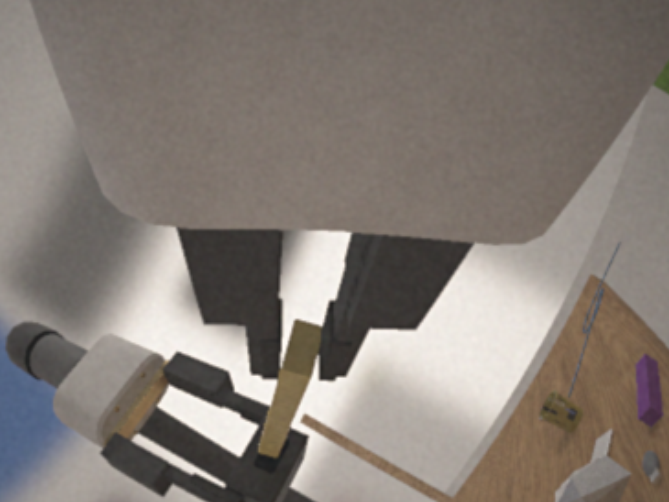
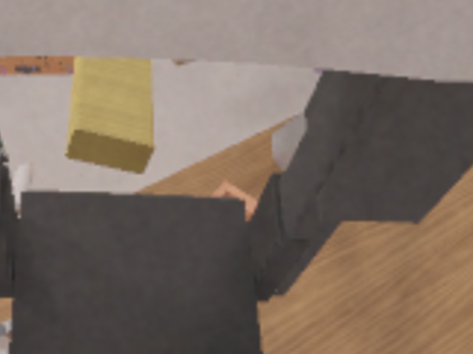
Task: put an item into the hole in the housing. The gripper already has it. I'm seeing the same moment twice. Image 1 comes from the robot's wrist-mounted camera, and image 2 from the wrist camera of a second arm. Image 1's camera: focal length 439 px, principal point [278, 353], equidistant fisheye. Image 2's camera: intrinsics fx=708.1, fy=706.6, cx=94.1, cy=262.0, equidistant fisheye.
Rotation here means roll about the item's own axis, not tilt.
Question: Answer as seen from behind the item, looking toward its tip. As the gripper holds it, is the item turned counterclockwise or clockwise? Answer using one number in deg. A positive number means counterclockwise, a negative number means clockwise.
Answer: -12.8
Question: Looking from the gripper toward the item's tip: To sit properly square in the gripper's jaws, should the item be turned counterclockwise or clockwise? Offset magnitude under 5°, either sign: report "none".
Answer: Counterclockwise
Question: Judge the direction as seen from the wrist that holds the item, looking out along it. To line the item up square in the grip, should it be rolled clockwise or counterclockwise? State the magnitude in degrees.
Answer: Counterclockwise, 12.8°
